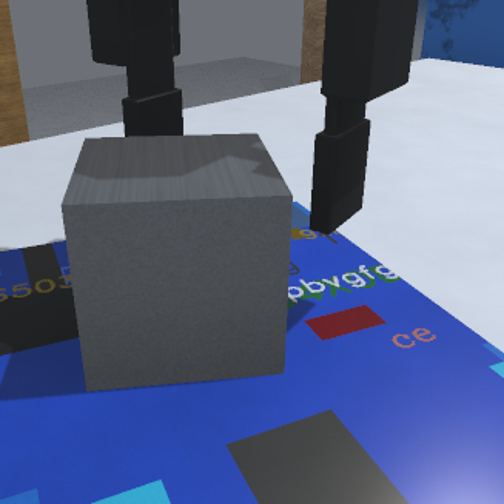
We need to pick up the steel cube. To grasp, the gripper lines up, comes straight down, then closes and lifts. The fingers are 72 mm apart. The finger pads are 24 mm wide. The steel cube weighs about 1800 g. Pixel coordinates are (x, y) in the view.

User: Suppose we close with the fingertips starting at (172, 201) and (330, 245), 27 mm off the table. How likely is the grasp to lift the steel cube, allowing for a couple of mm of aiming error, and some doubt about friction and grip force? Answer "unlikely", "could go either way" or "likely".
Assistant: unlikely
